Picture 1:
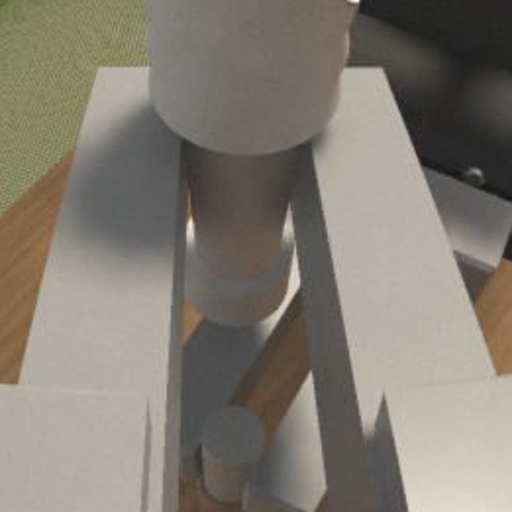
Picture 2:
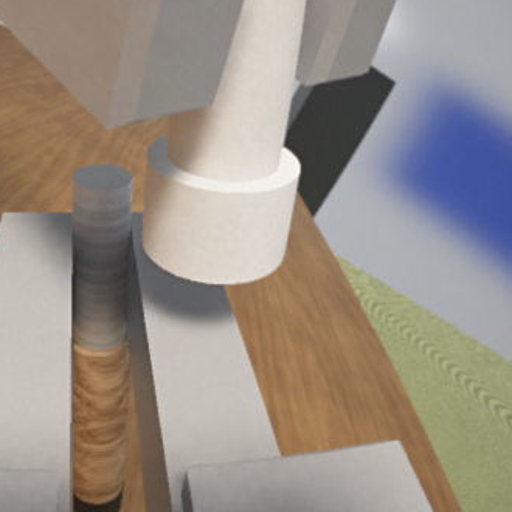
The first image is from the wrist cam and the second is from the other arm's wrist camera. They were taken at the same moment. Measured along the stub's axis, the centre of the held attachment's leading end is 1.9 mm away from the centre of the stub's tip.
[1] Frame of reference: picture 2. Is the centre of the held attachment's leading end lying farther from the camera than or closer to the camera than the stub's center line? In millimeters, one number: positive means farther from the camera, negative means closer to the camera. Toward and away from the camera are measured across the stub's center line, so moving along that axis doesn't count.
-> -21.8
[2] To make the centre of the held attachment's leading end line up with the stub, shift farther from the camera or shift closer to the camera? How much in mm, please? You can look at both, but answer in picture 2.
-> Farther, 21.8 mm
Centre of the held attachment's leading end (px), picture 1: (235, 280)
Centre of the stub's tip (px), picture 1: (232, 434)
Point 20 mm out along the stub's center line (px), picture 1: (235, 392)
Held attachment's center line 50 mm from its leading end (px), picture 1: (245, 78)
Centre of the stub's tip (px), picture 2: (102, 176)
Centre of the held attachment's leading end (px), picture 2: (213, 243)
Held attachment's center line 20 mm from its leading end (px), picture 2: (229, 91)
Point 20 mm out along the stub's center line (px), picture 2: (103, 55)
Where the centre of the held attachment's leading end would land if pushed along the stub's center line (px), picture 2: (211, 256)
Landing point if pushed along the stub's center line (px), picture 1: (235, 285)
